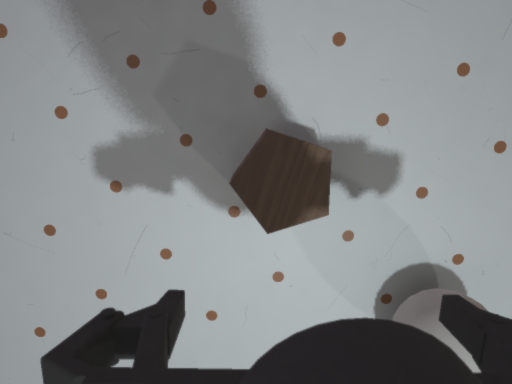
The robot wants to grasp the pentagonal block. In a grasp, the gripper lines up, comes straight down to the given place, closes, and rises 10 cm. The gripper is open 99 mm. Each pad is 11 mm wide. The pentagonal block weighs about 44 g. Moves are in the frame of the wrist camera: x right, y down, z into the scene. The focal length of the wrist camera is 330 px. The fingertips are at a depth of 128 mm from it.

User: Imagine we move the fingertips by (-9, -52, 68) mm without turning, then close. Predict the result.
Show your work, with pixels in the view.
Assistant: Open fingertips: (193, 177) and (360, 180)
Their height above the table: 19 mm
Way in: clear.
The fingers overlap it by 13 mm from their tips.
Width at the pads: 55 mm
Once gripped, the pads press on it head-on.
Weight: about 44 g
Center of mass: (282, 178), 3 mm horizontally from the middle of where it's gripped
The pads can hold that.
Answer: It's held firmly, and lifts cleanly.

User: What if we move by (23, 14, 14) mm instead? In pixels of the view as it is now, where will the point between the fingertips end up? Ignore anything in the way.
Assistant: (360, 326)

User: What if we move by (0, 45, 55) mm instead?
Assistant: (295, 353)

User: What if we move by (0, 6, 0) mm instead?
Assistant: (313, 320)

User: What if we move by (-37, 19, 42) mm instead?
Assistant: (227, 314)

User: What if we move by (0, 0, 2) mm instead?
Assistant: (312, 303)

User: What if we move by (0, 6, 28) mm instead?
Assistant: (302, 298)

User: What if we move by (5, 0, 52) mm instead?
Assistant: (305, 272)
